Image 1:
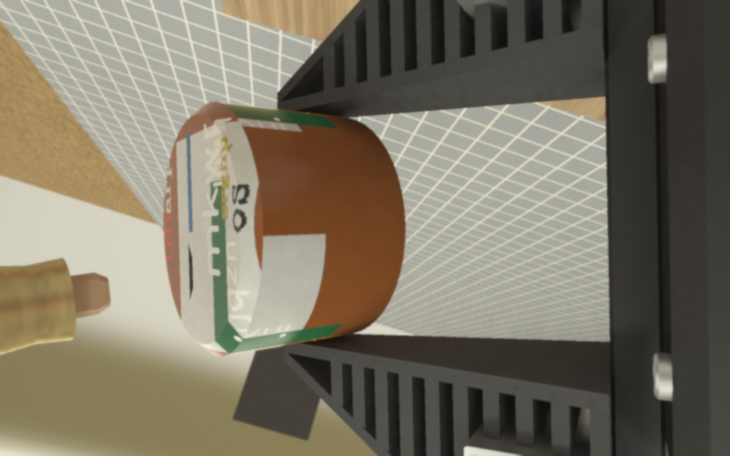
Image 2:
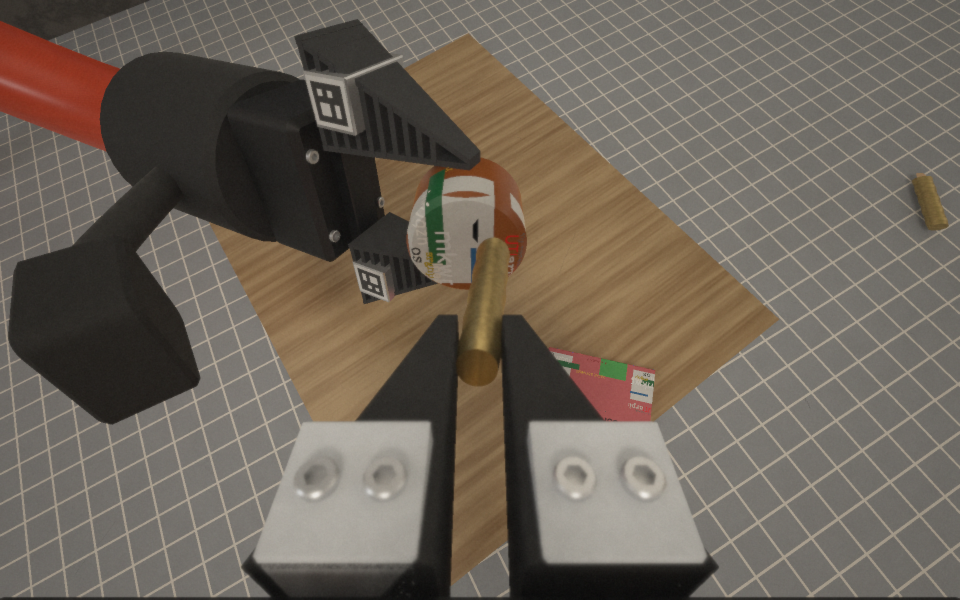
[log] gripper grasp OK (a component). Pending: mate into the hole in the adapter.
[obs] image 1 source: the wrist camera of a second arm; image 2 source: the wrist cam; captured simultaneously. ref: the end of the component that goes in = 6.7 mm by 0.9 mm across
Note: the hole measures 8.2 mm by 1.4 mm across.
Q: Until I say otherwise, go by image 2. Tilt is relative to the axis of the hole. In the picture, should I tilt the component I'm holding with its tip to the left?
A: Yes
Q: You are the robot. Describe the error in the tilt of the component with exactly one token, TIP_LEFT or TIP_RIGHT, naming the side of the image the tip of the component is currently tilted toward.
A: TIP_RIGHT
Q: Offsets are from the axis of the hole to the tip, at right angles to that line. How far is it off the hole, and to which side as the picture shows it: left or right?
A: 5.8 mm to the right
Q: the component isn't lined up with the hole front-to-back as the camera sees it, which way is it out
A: forward, toward the camera
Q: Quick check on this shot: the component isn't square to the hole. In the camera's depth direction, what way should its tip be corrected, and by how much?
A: Toward the camera, 4°
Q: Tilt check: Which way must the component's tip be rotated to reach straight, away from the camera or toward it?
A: The tip must be rotated 4° toward the camera.
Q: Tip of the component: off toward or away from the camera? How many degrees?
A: Away, 4°
